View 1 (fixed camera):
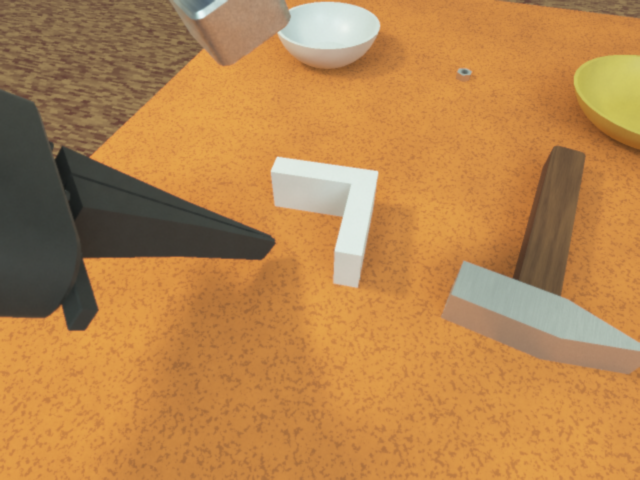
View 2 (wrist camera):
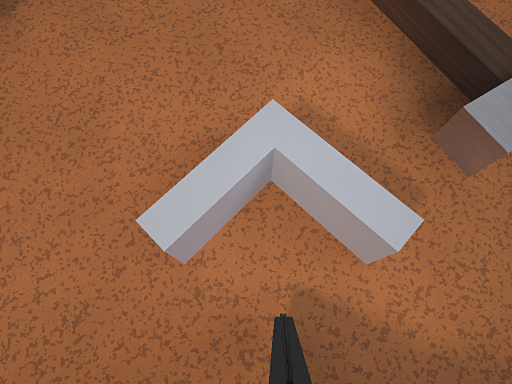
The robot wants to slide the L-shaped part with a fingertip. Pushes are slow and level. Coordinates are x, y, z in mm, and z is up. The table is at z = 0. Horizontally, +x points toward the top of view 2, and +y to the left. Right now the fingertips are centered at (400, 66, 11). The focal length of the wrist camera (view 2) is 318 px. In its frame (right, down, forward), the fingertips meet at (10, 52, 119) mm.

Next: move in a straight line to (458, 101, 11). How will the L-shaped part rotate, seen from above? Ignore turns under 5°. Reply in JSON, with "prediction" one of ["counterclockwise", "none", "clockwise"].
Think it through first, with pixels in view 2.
The push goes from (282, 329) to (198, 186).
In view 2, it goes mostly up.
The center of mass is at (275, 190). Projected to the push's height, it's at (274, 194).
The push's line passes left of the center of mass.
Pushing up, left of the center of mass, turns it clockwise.
Answer: {"prediction": "clockwise"}

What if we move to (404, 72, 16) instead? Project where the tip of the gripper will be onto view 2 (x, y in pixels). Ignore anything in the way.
(267, 318)

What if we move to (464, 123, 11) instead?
(150, 172)

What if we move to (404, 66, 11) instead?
(281, 316)

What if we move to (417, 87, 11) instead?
(228, 282)
